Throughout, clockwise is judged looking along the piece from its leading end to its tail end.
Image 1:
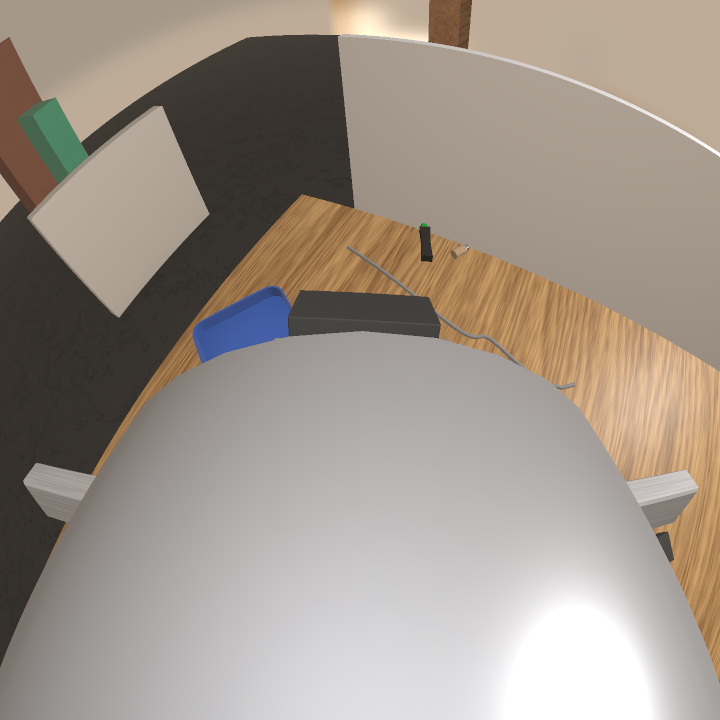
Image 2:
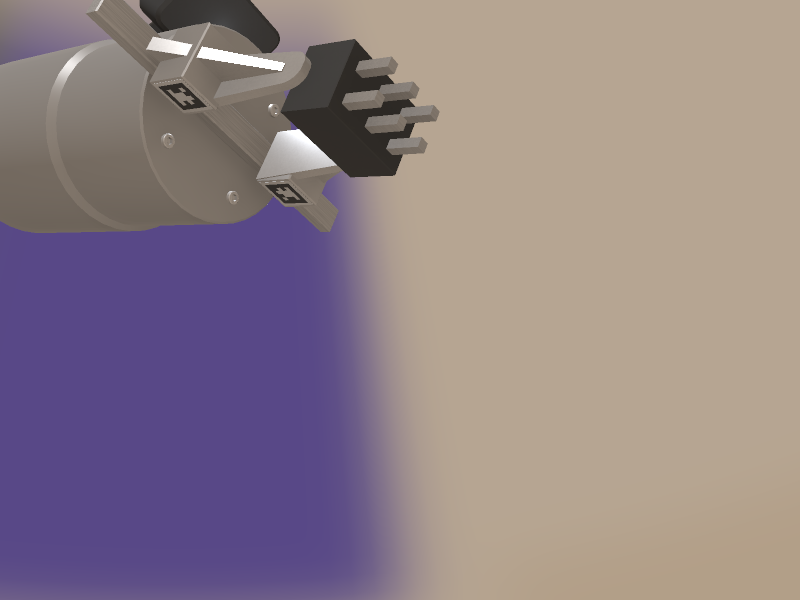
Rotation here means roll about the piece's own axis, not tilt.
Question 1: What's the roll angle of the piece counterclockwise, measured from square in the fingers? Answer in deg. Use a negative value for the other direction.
2.6
